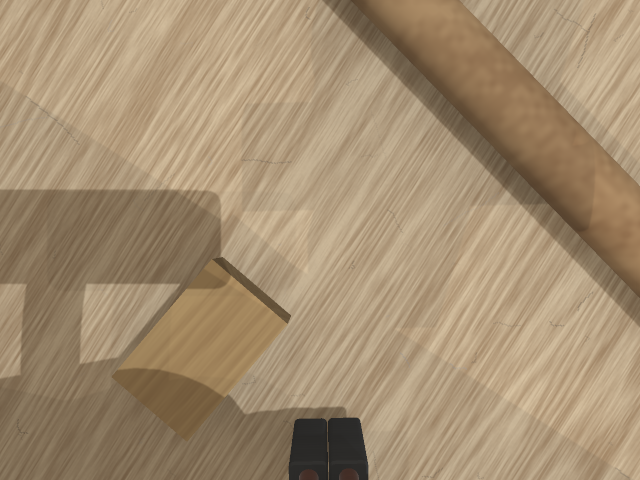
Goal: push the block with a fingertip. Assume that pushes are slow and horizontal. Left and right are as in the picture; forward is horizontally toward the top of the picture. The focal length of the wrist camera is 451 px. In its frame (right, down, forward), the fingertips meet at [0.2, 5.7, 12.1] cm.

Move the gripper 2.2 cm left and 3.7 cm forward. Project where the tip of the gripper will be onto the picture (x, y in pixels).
[245, 312]

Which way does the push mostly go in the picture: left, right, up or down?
up

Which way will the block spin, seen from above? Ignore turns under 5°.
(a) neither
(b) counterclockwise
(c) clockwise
b

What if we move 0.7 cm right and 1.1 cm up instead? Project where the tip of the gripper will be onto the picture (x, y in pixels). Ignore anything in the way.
[356, 473]

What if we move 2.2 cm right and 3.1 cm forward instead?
[410, 336]
